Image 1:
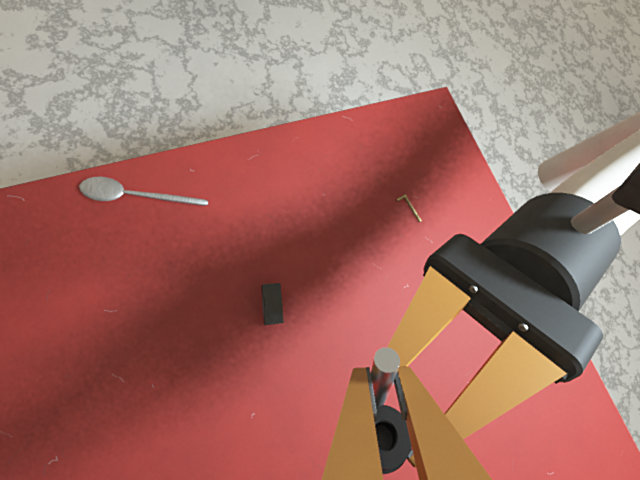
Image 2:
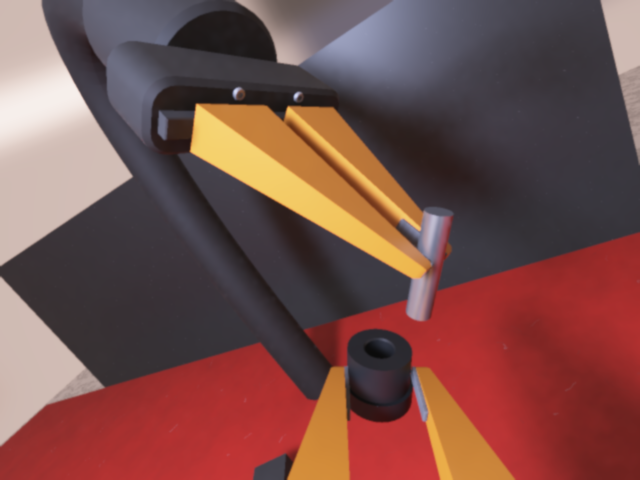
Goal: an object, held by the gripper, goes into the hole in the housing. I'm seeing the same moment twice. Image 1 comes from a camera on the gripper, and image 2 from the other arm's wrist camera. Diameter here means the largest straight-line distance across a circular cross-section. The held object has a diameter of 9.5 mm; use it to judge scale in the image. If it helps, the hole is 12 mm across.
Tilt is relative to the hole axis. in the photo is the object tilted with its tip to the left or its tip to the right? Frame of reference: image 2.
left

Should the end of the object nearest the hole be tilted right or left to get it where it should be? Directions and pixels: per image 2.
right

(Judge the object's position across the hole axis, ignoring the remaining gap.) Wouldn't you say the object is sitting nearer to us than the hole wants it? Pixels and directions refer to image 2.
Yes

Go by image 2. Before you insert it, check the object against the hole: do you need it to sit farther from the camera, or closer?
Farther

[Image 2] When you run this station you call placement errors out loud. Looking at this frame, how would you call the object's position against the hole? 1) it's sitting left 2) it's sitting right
2

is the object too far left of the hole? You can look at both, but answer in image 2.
no

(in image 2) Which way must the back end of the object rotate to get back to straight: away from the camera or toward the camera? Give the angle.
Away from the camera, 3.3°

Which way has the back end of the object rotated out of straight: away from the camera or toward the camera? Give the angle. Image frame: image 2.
Toward the camera, 3.3°
